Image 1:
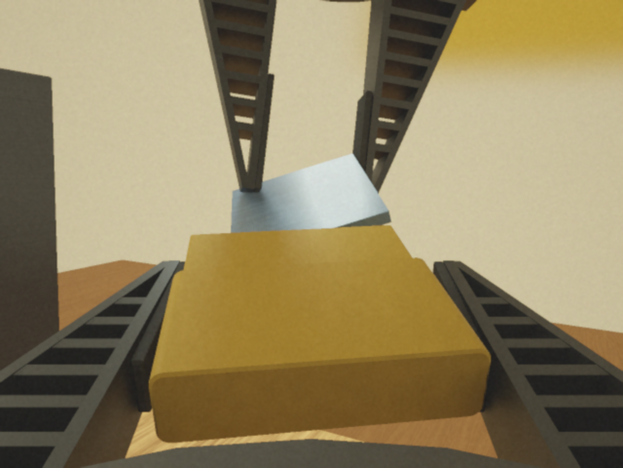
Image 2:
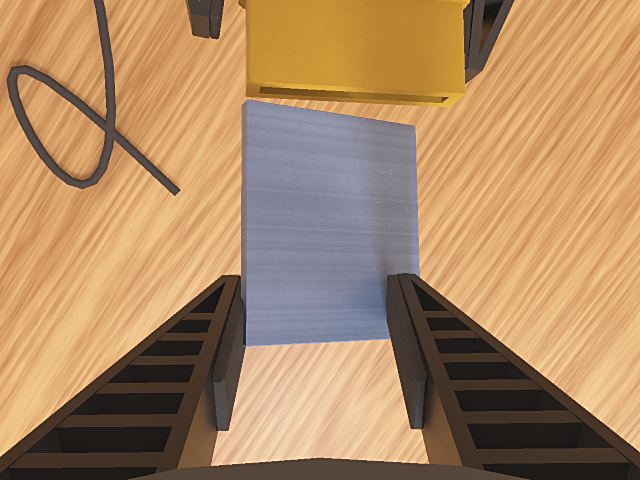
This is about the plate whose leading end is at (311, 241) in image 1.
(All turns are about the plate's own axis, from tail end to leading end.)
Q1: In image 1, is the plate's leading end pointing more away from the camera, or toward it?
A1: Toward
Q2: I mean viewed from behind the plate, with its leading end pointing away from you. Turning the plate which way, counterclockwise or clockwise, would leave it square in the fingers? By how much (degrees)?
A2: 26° counterclockwise
